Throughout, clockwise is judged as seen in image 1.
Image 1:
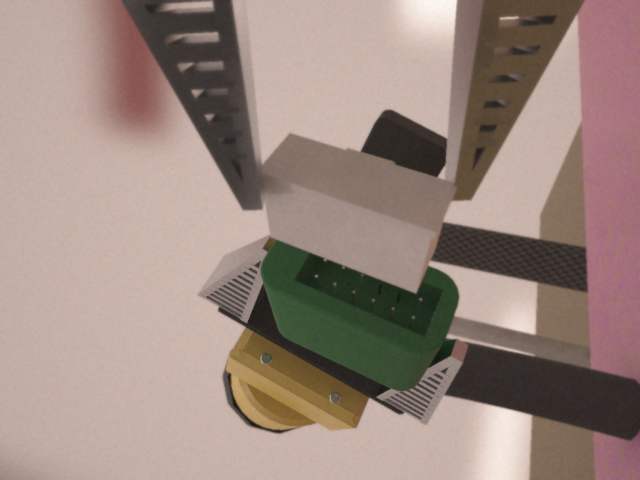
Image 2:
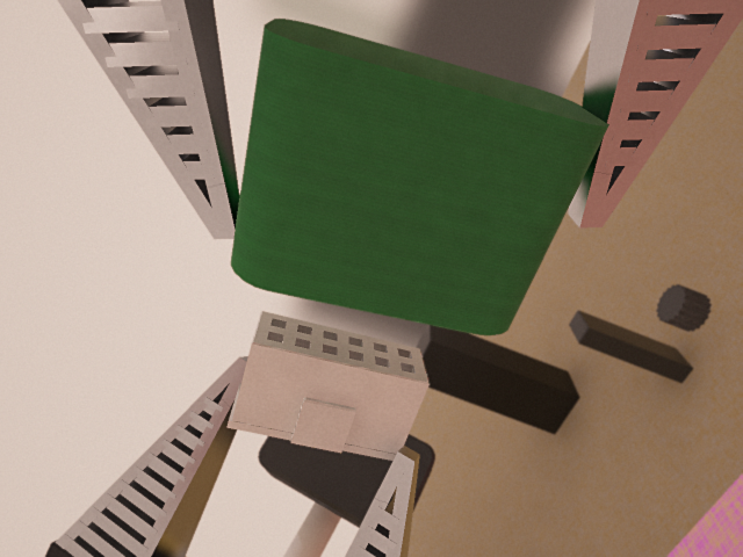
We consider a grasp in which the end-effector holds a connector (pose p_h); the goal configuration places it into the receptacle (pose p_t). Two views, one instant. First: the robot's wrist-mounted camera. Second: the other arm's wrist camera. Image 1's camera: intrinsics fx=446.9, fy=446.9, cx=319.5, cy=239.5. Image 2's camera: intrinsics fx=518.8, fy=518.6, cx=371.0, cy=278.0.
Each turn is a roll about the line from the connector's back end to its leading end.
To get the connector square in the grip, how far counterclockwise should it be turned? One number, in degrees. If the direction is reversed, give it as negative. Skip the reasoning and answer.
28

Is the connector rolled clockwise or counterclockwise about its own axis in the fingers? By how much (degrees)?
Clockwise, 28 degrees

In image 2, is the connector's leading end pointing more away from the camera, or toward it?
Toward
